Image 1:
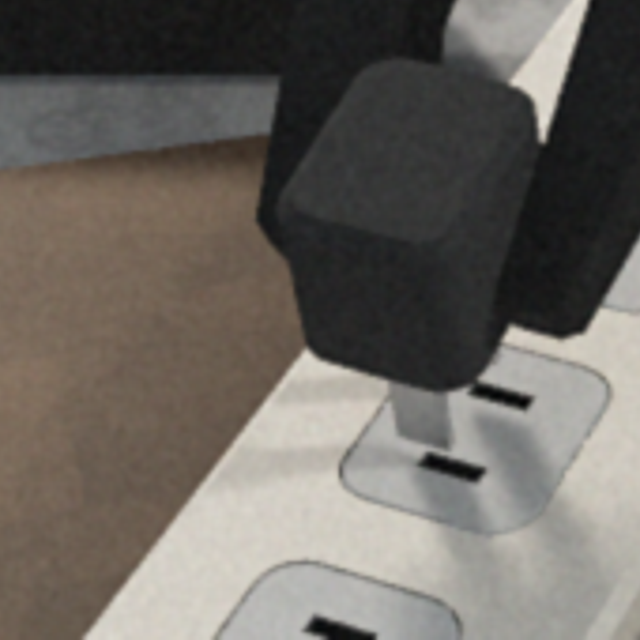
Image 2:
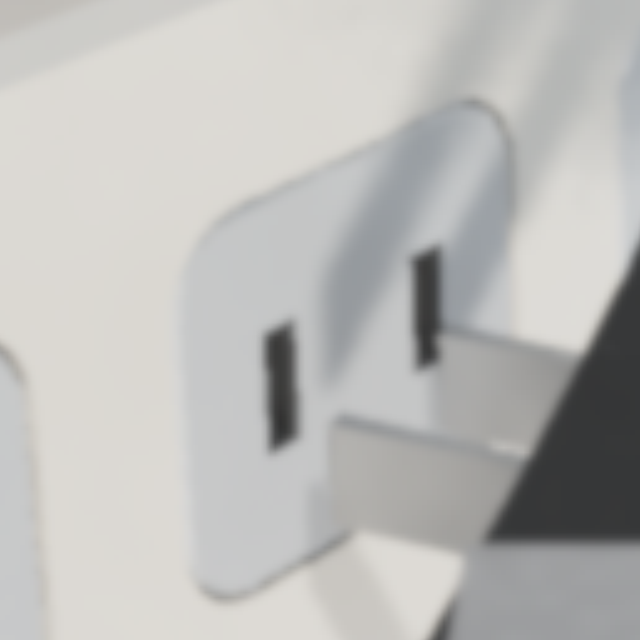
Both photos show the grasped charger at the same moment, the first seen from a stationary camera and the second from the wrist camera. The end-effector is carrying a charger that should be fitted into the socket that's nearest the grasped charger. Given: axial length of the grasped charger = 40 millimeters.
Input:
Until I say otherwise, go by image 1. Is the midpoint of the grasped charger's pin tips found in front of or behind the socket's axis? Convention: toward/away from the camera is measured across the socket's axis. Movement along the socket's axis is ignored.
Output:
behind

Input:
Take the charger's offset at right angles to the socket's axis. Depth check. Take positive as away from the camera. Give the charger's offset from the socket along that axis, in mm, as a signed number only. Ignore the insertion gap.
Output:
+2.4

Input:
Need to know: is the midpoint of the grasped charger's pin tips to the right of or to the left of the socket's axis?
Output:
left

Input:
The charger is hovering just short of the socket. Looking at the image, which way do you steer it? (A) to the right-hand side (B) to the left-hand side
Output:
A

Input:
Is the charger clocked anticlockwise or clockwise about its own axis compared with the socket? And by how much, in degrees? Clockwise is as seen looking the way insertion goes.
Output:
0 degrees

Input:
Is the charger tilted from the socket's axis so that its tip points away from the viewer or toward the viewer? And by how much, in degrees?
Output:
away, 9 degrees

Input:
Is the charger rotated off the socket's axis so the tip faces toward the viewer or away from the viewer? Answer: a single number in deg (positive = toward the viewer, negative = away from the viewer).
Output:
-9

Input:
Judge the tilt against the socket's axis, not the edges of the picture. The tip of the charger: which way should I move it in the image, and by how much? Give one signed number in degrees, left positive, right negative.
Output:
5°

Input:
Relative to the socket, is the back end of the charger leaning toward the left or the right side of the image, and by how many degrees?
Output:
Toward the left side, 5 degrees
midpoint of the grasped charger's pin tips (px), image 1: (450, 398)
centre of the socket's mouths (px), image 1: (477, 431)
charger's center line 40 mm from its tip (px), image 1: (406, 150)
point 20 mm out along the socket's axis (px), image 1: (471, 290)
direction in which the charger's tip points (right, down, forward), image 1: [0.09, 0.77, 0.63]
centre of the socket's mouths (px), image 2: (356, 346)
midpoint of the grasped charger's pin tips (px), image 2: (387, 421)
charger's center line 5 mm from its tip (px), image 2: (465, 438)
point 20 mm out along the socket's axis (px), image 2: (638, 440)
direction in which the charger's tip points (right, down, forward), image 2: [-0.93, -0.19, 0.33]
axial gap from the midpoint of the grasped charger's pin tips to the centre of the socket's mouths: 2.9 mm
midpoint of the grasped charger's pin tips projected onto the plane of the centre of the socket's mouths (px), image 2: (348, 407)
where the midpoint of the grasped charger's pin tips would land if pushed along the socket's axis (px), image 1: (451, 418)
